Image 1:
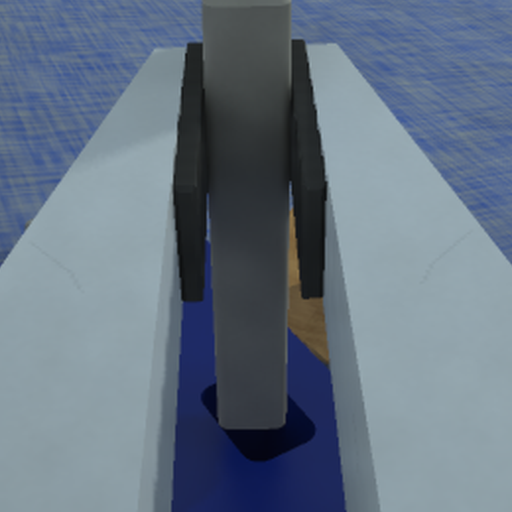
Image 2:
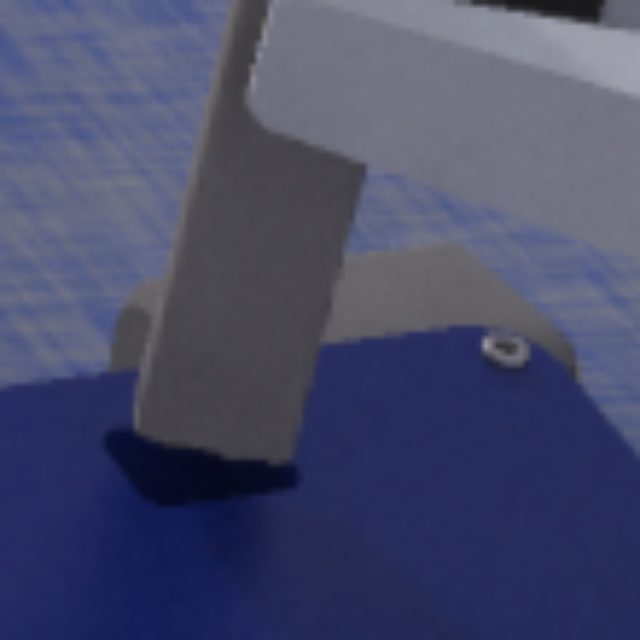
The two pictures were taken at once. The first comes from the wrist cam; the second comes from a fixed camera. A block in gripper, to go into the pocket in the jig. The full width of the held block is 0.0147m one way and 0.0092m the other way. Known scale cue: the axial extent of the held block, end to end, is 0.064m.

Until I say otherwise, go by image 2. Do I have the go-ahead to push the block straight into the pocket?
Not yet. Twist the block 30° counterclockwise, as seen from its tail end. Then guide it straight in.
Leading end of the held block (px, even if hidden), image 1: (251, 395)
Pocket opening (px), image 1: (257, 413)
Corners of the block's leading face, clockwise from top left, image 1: (225, 365), (275, 364), (279, 427), (225, 428)
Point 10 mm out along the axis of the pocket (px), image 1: (256, 366)
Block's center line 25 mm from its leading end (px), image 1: (249, 261)
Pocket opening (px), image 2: (202, 459)
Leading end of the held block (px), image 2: (212, 429)
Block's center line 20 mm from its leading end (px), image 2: (256, 252)
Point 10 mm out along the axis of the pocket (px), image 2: (225, 373)
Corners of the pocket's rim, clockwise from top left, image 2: (92, 431), (252, 409), (312, 487), (150, 510)
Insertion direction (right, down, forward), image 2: [-0.16, 0.83, 0.53]
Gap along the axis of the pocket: 4 mm
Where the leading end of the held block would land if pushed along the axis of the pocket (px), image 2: (202, 464)
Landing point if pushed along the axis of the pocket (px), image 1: (252, 413)
